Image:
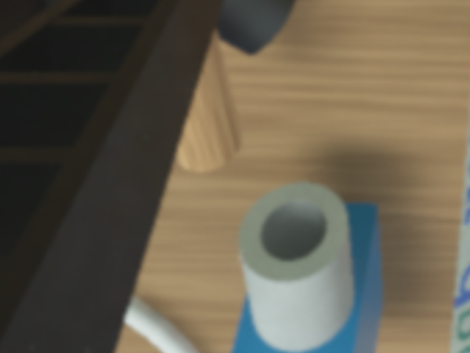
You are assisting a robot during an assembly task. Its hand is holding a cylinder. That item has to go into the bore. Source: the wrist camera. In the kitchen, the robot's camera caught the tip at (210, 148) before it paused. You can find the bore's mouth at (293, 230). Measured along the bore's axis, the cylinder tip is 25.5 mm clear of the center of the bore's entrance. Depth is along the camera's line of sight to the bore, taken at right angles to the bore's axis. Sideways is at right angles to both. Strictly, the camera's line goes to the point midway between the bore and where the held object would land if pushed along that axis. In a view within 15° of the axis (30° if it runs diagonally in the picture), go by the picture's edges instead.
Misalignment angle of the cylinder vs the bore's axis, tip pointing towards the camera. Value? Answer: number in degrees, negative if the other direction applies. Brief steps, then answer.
If it were straight, the cylinder would be seen about 37° from end-on
It's seen about 41° from end-on
Its rear end leans 41 - 37 = 4° farther from the camera, so its tip points closer to the camera
So: 4
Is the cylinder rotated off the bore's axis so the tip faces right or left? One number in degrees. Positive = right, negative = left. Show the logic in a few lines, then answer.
Tip at (210, 148)
10 mm back along its center line: (200, 109)
If it were straight, that would be at (203, 112)
The difference has a component of 2.5 px left
At about 6.44 px/mm, that's 2.5 / 6.44 = 0.4 mm
Its rear end leans asin(0.4 / 10) = 2° that way, so its tip points right
So: 2
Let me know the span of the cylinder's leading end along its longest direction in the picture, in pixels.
56
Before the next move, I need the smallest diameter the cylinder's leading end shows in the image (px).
39
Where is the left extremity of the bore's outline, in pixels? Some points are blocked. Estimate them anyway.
(260, 240)
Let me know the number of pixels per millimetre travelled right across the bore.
5.6
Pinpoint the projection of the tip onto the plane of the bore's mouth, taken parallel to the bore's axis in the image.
(227, 230)
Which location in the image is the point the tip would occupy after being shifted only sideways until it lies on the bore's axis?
(282, 148)
